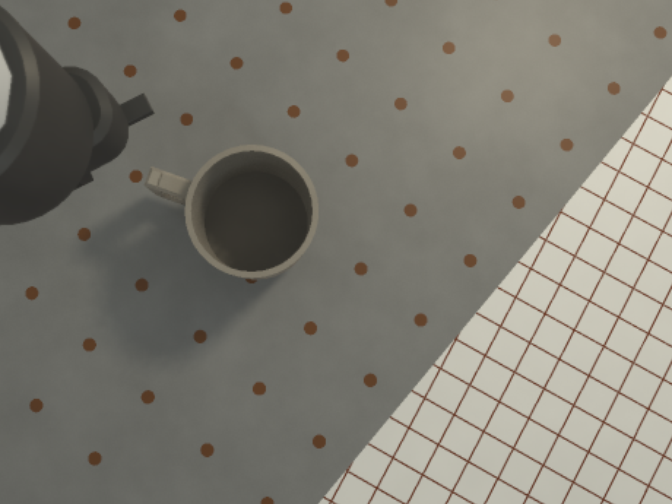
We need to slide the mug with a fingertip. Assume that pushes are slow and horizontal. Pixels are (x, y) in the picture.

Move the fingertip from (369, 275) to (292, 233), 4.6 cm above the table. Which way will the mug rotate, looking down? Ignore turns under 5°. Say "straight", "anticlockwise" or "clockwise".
straight
